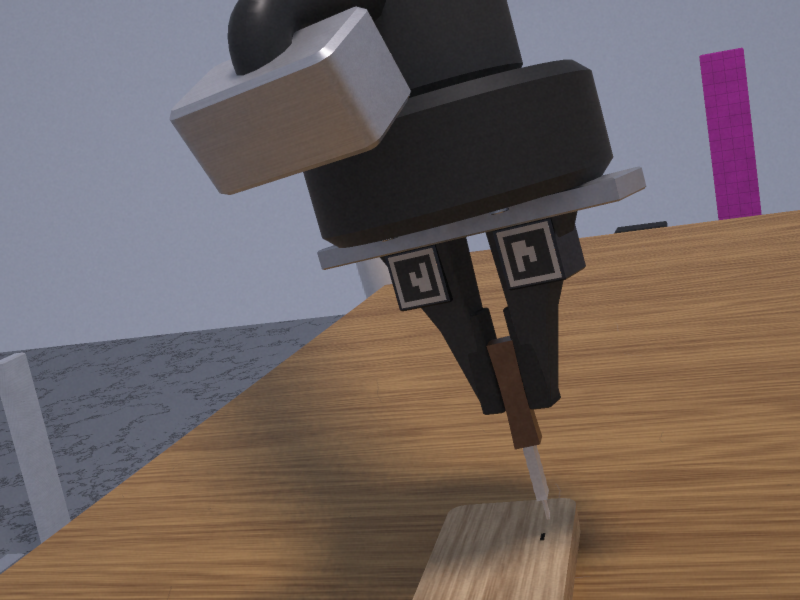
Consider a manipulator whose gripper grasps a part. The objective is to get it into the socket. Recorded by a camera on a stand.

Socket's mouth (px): [542, 536]
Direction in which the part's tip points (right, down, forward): [0.27, 0.96, 0.11]

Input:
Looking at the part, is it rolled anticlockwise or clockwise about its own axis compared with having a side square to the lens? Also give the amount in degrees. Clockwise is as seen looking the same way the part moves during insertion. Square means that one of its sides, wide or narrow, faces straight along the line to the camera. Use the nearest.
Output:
Unclear from this view: probably between 29° clockwise and 5° anticlockwise. A closer look or another angle would help.

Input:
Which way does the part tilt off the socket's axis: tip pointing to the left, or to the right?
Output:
Right

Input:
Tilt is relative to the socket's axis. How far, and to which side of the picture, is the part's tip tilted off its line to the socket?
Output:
6° to the right
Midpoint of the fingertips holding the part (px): [522, 407]
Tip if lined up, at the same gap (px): [539, 519]
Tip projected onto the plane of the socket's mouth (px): [551, 534]
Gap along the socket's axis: 5.3 mm

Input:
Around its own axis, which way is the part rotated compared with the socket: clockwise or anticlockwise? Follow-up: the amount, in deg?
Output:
Hard to tell from this view: somewhere between 4° clockwise and 30° anticlockwise. I'd look again from closer, or from another side.
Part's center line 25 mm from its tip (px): [526, 434]

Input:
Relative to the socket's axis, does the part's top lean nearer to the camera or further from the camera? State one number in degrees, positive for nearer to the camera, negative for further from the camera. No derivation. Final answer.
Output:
-4

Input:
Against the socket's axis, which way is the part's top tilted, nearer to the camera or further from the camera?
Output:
Further

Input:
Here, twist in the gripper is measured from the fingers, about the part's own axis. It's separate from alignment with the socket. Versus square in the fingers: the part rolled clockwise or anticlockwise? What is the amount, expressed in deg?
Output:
Unclear from this view: somewhere between 13° anticlockwise and 47° anticlockwise. A closer look or another angle would help.
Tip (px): [548, 516]
